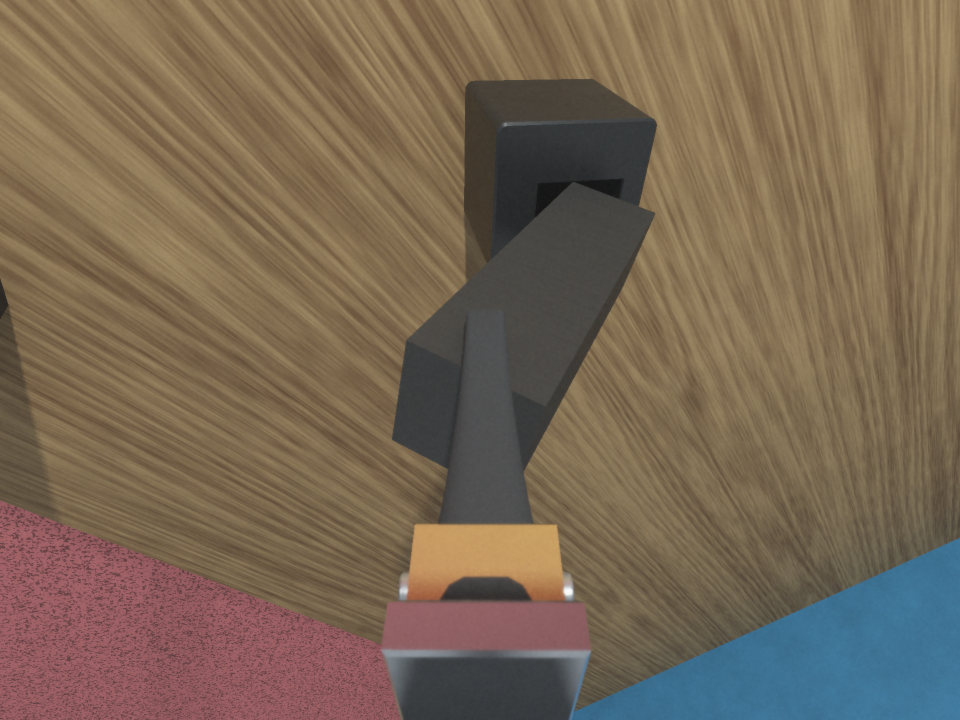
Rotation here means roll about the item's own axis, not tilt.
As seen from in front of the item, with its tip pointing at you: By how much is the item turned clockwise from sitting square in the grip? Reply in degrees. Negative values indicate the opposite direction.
-11
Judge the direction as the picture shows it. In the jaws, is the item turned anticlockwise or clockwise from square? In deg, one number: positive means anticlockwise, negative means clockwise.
-11
